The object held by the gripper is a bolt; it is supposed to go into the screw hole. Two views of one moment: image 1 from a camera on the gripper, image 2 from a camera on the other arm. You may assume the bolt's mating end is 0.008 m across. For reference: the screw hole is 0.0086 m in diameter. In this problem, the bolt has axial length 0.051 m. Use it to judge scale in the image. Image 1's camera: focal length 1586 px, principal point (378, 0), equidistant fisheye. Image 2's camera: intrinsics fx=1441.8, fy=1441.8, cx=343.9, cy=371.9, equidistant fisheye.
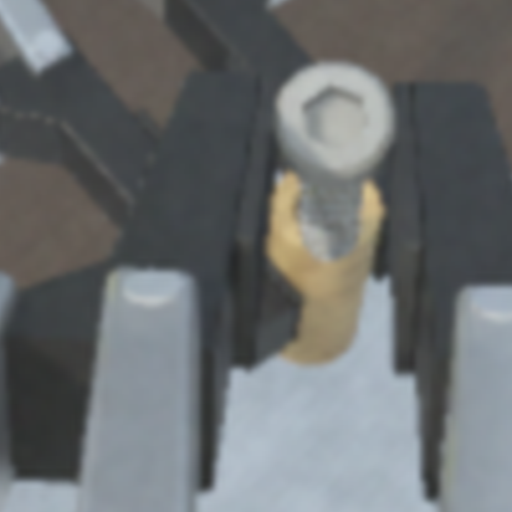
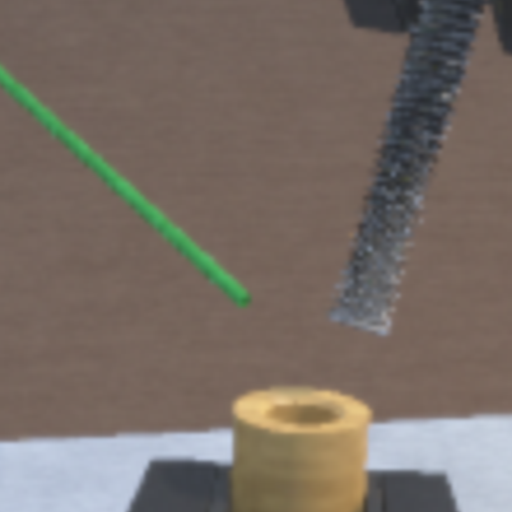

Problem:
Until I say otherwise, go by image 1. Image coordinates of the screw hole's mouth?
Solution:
(326, 207)
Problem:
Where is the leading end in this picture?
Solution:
(329, 233)
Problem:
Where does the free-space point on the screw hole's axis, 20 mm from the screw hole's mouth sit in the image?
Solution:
(337, 127)
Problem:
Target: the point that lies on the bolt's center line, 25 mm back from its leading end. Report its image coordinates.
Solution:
(331, 183)
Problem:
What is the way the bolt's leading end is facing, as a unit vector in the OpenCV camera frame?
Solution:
[-0.04, 0.37, 0.93]
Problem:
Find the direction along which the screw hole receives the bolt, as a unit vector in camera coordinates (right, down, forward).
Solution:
[-0.10, 0.63, 0.77]
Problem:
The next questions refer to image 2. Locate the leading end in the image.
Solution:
(356, 325)
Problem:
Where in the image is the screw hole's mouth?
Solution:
(301, 410)
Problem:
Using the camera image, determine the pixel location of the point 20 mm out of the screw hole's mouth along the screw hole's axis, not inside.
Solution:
(311, 236)
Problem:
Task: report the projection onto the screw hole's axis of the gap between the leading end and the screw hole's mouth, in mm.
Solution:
8 mm
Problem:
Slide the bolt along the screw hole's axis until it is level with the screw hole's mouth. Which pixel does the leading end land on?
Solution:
(352, 393)
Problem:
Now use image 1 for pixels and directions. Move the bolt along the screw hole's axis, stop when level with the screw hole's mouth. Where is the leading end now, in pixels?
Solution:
(324, 263)
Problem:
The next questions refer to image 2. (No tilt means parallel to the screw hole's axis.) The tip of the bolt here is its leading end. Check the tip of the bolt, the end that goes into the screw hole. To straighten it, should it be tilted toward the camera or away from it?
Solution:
Away from it
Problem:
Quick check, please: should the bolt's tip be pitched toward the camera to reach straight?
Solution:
No
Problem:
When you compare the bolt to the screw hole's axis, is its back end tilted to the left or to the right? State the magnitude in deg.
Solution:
Right, 13°
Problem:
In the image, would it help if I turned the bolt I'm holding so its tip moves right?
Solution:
Yes
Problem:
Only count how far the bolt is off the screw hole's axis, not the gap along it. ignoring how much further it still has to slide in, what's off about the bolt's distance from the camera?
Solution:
it's too far
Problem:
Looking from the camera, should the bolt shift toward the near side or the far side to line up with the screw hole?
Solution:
Near side
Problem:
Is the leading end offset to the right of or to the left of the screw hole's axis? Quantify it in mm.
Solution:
Right, 6 mm
